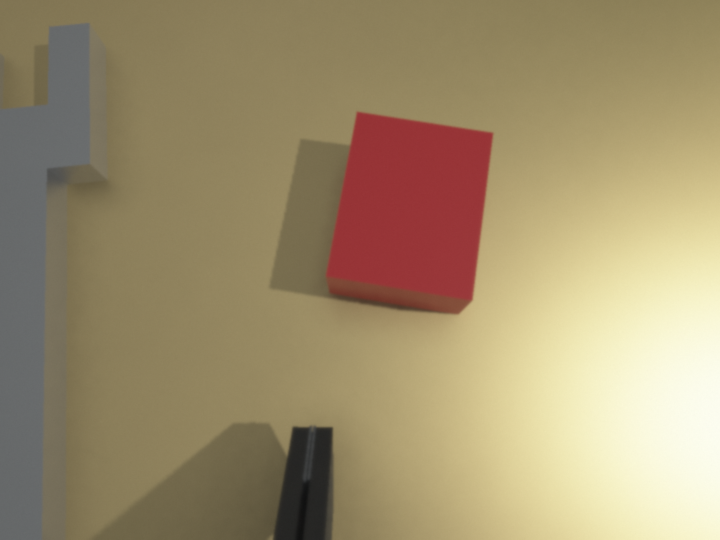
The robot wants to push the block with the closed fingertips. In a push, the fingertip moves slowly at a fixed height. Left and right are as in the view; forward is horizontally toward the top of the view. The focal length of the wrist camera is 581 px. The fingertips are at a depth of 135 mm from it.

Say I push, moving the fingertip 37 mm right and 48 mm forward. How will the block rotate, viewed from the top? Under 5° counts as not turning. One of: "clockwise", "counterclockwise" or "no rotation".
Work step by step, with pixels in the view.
The push goes from (313, 465) to (462, 265).
In the view, it goes mostly up.
The center of mass is at (408, 215). Projected to the push's height, it's at (410, 210).
The push's line passes right of the center of mass.
Pushing up, right of the center of mass, turns it counterclockwise.
Answer: counterclockwise
